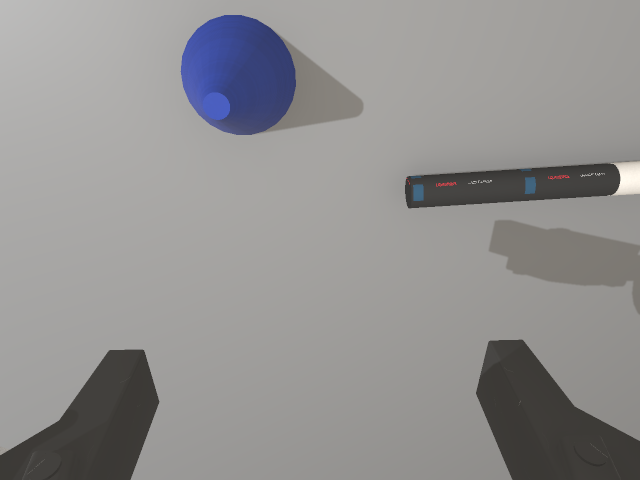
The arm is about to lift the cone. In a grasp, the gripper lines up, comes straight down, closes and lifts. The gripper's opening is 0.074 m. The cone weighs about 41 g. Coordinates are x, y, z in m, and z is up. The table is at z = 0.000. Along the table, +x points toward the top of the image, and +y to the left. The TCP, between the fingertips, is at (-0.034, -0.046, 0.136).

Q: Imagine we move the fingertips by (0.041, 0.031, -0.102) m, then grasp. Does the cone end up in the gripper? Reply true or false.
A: true

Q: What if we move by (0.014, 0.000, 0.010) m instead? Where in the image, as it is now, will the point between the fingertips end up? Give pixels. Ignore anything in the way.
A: (318, 358)

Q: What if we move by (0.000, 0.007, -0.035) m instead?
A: (292, 282)

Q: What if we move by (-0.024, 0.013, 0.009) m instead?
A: (262, 476)

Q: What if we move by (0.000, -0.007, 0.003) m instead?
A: (351, 380)

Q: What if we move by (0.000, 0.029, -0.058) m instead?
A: (230, 244)

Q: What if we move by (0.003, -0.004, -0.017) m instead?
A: (332, 315)
